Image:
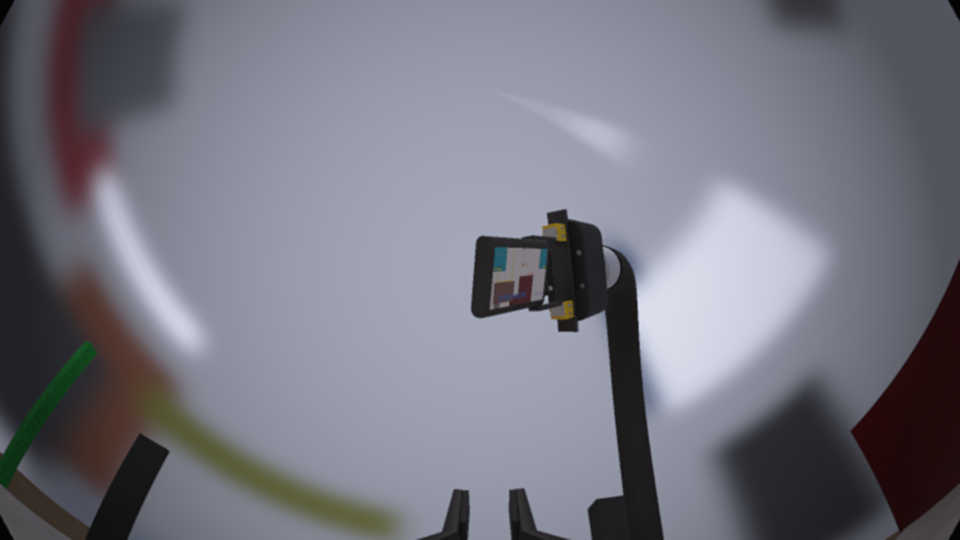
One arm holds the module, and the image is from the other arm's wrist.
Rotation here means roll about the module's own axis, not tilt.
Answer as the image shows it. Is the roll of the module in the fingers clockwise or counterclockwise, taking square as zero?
Clockwise

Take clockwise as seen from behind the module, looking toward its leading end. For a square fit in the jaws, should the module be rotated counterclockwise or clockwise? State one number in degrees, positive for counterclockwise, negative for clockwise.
-13

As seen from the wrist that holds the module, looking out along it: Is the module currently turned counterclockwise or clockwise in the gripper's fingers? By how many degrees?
Counterclockwise, 13°
